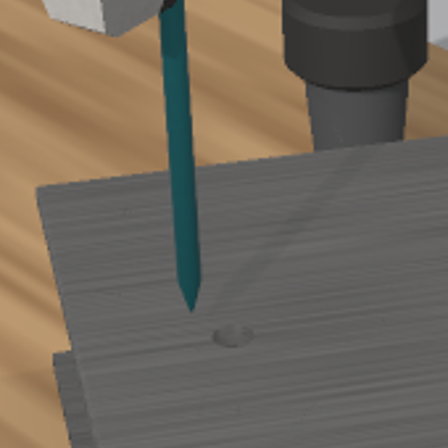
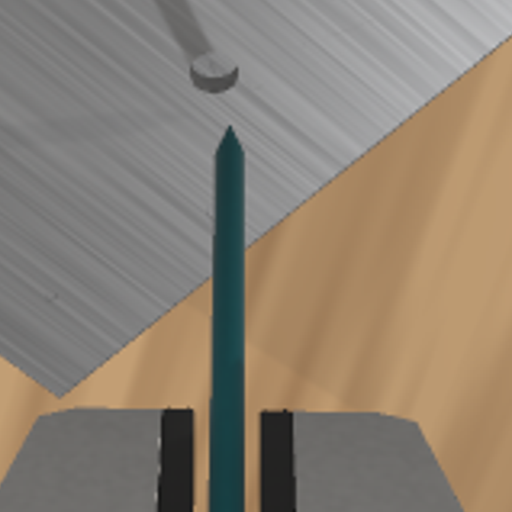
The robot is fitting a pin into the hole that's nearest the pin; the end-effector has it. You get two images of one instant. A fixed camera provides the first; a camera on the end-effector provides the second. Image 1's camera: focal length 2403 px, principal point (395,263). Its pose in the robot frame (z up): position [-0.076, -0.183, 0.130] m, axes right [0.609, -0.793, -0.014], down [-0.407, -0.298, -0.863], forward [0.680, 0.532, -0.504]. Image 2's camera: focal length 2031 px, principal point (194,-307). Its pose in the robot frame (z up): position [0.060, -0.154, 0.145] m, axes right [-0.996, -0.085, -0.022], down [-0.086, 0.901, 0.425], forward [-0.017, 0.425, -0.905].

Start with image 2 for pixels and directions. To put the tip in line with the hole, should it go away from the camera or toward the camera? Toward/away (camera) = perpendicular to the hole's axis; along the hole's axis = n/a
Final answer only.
Toward
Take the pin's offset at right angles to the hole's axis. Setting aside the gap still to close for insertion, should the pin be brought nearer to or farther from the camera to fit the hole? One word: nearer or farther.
nearer
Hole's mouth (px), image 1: (233,336)
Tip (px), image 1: (191,311)
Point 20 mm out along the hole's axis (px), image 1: (221,128)
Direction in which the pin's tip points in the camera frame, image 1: [0.01, 0.86, 0.50]
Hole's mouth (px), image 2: (213,73)
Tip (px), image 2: (229,127)
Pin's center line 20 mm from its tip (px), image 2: (228,319)
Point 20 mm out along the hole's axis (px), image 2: (209,256)
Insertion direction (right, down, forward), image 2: [0.02, -0.43, 0.90]
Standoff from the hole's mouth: 2.0 mm
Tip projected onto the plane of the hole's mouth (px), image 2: (230,110)
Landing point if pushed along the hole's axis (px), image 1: (193,332)
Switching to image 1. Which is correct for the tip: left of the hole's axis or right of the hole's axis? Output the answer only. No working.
Left
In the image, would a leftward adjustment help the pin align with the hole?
No
